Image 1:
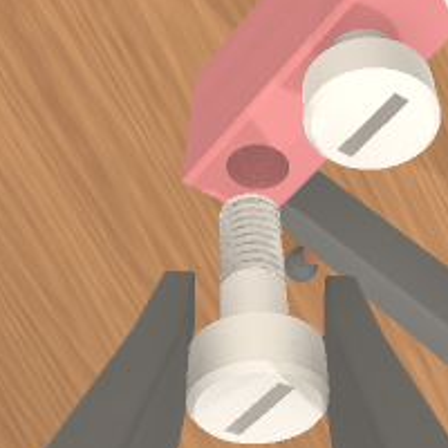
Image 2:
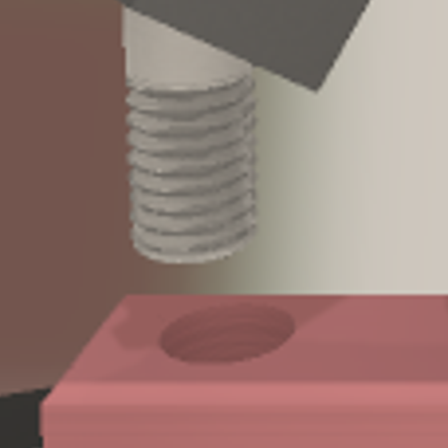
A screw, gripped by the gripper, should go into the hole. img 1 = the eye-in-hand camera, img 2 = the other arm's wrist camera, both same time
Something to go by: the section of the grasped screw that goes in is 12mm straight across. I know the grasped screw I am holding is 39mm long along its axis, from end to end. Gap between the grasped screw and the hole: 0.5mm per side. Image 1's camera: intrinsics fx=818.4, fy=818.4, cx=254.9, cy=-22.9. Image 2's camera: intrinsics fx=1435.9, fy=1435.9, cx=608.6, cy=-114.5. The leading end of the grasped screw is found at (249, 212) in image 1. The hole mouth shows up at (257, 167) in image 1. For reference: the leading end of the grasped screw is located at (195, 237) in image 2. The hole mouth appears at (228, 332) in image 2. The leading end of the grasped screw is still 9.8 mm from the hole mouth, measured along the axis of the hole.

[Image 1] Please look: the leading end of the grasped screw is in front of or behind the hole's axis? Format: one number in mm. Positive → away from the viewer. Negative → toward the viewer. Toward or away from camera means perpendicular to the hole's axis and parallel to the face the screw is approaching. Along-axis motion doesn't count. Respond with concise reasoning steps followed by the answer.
Image 1: tip at (249, 212), hole at (257, 167)
Image 2: tip at (195, 237), hole at (228, 332)
Let g be the gap along the axis, d the offset away from image 1's camera, and s the offset to the right in image 1
s ≈ -1.3 mm
In image 1 it looks 8.7 mm out along the axis: 0.72 g + 0.69 d = 8.7
In image 2 it looks 9.1 mm out along the axis: 0.9 g - 0.12 d - 0.41 s = 9.1
Solving: g = 9.8 mm, d = 2.3 mm
Answer: 2.3

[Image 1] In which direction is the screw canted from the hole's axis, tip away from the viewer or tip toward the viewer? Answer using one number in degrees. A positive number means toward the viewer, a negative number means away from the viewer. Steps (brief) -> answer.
If it were straight, the screw would be seen about 49° from end-on
It's seen about 49° from end-on
Its back end leans 49 - 49 = 0°
Answer: 0

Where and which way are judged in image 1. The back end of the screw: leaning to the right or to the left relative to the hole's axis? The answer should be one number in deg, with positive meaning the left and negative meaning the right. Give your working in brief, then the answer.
Tip at (249, 212)
30 mm back along its center line: (256, 355)
If it were straight, that would be at (244, 355)
The difference has a component of 12.4 px to the right
At about 6.04 px/mm, that's 12.4 / 6.04 = 2.1 mm
Its back end leans asin(2.1 / 30) = 4° that way, so its tip points to the left
Answer: -4

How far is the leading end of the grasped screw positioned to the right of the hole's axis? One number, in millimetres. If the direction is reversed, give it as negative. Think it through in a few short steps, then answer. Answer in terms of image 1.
Tip at (249, 212), hole at (257, 167)
Gap along the axis ≈ 9.8 mm
Pushed straight in, it lands at (251, 175)
Its miss has a component of 6.1 px to the left
Scale that way ≈ 4.87 px/mm
Offset = 6.1 / 4.87 = 1.3 mm
Answer: -1.3
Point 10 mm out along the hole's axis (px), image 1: (256, 205)
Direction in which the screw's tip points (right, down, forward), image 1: [-0.04, -0.55, 0.84]
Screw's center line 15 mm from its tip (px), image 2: (191, 90)
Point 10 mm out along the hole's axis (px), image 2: (223, 235)
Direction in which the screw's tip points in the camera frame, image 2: [-0.04, 0.98, 0.21]
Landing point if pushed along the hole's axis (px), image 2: (200, 333)
